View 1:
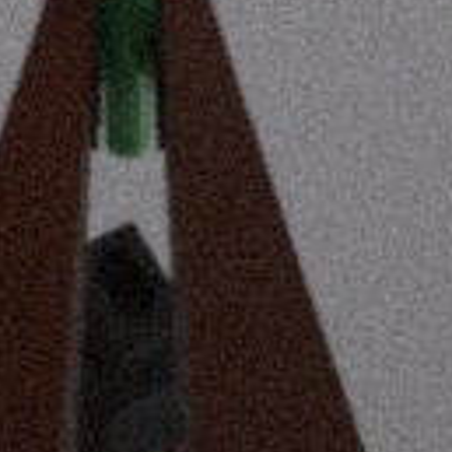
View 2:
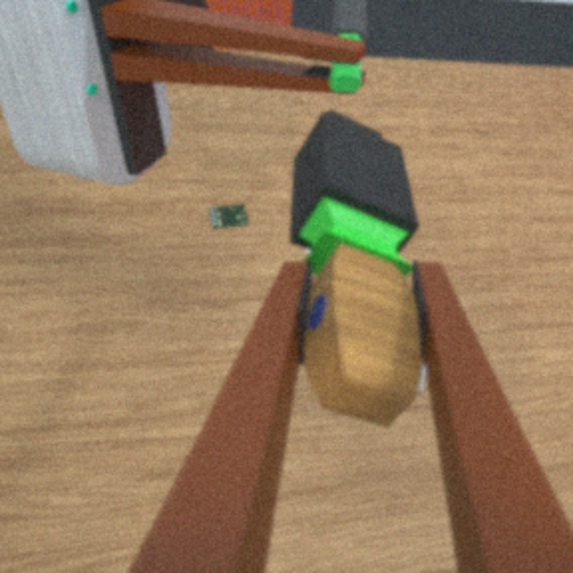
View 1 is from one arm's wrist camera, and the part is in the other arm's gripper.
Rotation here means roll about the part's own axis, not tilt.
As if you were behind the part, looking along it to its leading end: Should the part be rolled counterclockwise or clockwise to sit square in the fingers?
counterclockwise
